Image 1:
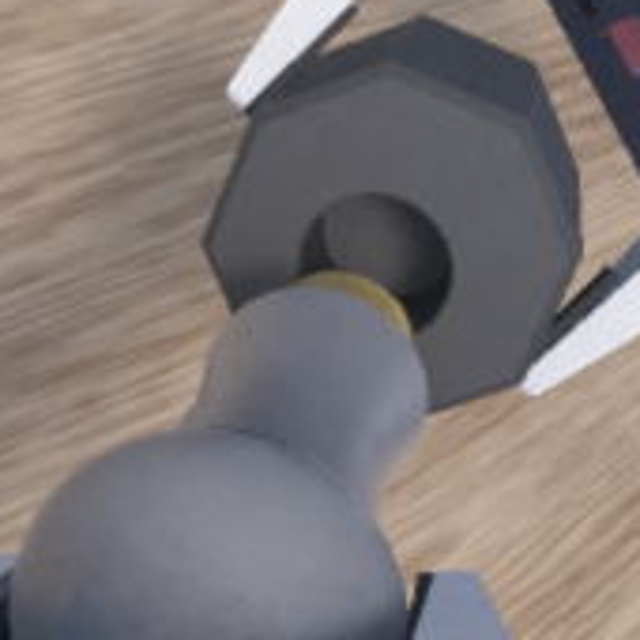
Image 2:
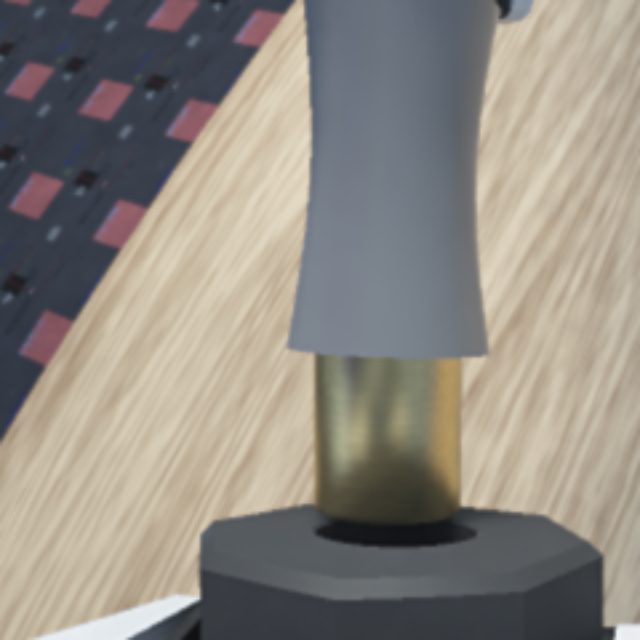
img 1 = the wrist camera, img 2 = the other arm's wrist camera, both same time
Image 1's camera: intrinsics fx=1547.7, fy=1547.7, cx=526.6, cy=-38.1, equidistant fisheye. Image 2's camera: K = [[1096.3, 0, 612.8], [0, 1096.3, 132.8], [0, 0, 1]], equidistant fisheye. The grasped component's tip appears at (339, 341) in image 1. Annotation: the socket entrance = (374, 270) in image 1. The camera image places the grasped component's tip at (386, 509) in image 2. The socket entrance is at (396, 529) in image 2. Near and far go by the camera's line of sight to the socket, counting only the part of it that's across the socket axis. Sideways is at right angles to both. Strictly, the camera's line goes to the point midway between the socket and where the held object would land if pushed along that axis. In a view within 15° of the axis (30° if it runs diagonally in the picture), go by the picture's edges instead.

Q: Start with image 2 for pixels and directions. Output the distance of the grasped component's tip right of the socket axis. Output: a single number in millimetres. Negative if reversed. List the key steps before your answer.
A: Tip at (386, 509), socket at (396, 529)
Gap along the axis ≈ 0.6 mm
Pushed straight in, it lands at (387, 513)
Its miss has a component of 9.0 px left
Scale that way ≈ 8.1 px/mm
Offset = 9.0 / 8.1 = 1.1 mm
Final answer: -1.1

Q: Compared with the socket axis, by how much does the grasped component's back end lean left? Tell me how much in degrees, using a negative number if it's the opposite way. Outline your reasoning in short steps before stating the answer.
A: Tip at (386, 509)
50 mm back along its center line: (395, 120)
If it were straight, that would be at (391, 121)
The difference has a component of 4.5 px right
At about 7.7 px/mm, that's 4.5 / 7.7 = 0.6 mm
Its back end leans asin(0.6 / 50) = 1° that way, so its tip points left
Final answer: -1

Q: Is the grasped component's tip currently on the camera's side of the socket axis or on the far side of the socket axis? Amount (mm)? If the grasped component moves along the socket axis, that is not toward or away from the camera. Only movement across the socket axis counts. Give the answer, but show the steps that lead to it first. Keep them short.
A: Image 2: tip at (386, 509), socket at (396, 529)
Image 1: tip at (339, 341), socket at (374, 270)
Let g be the gap along the axis, d the offset away from image 2's camera, and s the offset to the right in image 2
s ≈ -1.1 mm
In image 2 it looks 2.6 mm out along the axis: 0.98 g + 0.2 d = 2.6
In image 1 it looks 10.1 mm out along the axis: 0.31 g + 0.94 d - 0.15 s = 10.1
Solving: g = 0.5 mm, d = 10.4 mm
Final answer: Far side, 10.4 mm

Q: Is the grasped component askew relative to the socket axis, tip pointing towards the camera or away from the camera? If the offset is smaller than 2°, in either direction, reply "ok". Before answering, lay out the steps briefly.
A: If it were straight, the grasped component would be seen about 80° from end-on
It's seen about 79° from end-on
Its back end leans 80 - 79 = 1° towards the camera, so its tip points away from the camera
Final answer: ok
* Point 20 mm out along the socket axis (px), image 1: (353, 319)
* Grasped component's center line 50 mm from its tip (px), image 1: (266, 497)
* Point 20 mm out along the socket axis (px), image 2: (395, 363)
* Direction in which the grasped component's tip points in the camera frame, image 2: [-0.02, 0.99, -0.15]
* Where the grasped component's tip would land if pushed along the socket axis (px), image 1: (339, 340)

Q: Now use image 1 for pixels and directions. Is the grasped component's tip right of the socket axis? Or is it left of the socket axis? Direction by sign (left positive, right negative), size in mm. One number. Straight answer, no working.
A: 0.5
